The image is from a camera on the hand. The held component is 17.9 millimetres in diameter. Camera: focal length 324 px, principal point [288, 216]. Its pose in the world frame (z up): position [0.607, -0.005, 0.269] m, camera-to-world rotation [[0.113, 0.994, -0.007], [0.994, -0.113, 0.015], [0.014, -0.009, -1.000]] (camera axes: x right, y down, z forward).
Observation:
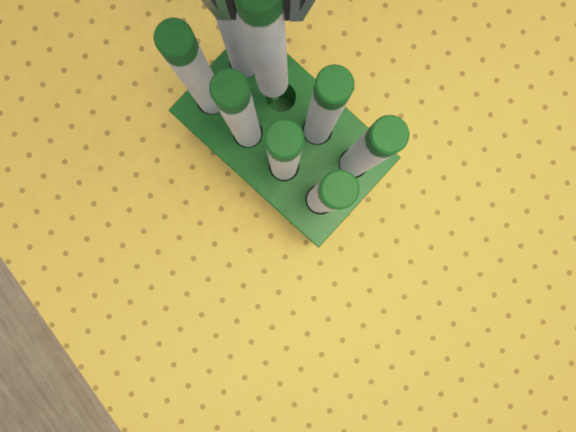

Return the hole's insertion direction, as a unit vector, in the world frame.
[0.00, 0.00, -1.00]
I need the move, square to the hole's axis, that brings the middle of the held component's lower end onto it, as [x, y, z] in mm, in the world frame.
[-3.2, 3.8, 0.0]
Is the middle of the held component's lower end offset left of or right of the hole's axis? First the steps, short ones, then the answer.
Lower end at [275, 100], hole at [280, 96]
Gap along the axis ≈ 3.7 mm
Pushed straight in, it lands at [275, 102]
Its miss has a component of 5.3 px left
Scale that way ≈ 1.47 px/mm
Offset = 5.3 / 1.47 = 3.6 mm
Answer: Left
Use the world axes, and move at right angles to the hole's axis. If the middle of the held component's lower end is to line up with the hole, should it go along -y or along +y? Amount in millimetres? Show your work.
Move right ≈ 3.6 mm, along [0.07, 1.00, 0.00]
Move farther from the camera ≈ 3.5 mm, along [-1.00, 0.07, 0.00]
y: 3.6 × 1.0 + 3.5 × 0.07 = 3.8 mm
Answer: +y, 3.8 mm
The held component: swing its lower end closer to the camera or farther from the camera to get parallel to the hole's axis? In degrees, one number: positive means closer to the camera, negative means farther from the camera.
0
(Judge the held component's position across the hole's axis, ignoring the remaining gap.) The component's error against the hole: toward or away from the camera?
Toward
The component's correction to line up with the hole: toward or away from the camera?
Away
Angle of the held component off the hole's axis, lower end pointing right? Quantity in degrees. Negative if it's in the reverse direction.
2
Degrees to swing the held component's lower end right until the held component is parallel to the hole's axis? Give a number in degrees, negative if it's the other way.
-2
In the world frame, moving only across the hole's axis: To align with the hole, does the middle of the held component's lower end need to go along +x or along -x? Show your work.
Move right ≈ 3.6 mm, along [0.07, 1.00, 0.00]
Move farther from the camera ≈ 3.5 mm, along [-1.00, 0.07, 0.00]
x: 3.6 × 0.07 + 3.5 × -1.0 = -3.2 mm
Answer: -x
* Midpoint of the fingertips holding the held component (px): [260, 14]
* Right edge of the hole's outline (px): [296, 96]
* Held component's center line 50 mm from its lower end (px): [269, 64]
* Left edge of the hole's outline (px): [265, 97]
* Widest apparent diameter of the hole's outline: 30 px
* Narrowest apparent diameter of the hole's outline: 30 px
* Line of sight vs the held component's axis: 21 deg
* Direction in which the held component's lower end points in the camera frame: [0.02, 0.01, 1.00]
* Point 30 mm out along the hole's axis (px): [280, 77]
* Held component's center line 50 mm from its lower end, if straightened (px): [273, 64]
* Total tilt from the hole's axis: 2 deg
